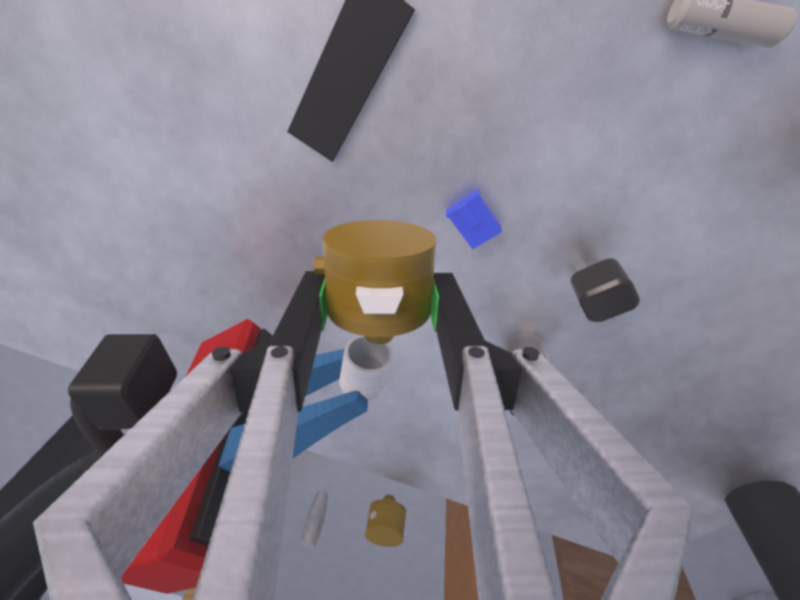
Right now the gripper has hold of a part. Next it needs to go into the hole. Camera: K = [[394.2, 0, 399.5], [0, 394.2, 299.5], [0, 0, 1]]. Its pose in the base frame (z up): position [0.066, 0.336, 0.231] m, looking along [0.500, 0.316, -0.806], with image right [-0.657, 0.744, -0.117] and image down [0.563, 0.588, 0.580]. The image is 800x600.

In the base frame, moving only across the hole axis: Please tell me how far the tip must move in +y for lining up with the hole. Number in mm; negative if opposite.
-2.7
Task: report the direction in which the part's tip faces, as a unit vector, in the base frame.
[0.75, 0.64, 0.13]
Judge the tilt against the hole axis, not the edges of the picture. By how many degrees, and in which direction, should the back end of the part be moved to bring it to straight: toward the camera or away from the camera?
13°, toward the camera
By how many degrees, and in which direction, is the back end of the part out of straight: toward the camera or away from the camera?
13°, away from the camera
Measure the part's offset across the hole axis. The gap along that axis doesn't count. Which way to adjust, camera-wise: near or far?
Far.
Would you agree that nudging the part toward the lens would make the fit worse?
Yes
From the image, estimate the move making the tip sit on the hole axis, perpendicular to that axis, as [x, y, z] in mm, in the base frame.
[1.1, -2.7, -4.5]
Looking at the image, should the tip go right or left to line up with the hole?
Left
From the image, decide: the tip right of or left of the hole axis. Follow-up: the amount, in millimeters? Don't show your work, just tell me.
Right, 2.8 mm
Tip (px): (379, 336)
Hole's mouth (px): (368, 352)
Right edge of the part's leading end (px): (392, 337)
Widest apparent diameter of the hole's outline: 42 px
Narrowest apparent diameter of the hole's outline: 32 px
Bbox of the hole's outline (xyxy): [347, 336, 389, 369]
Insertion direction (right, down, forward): [-0.19, 0.73, 0.65]
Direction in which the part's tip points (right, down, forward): [-0.03, 0.88, 0.47]
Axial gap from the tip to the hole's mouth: 16.5 mm
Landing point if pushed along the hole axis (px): (373, 361)
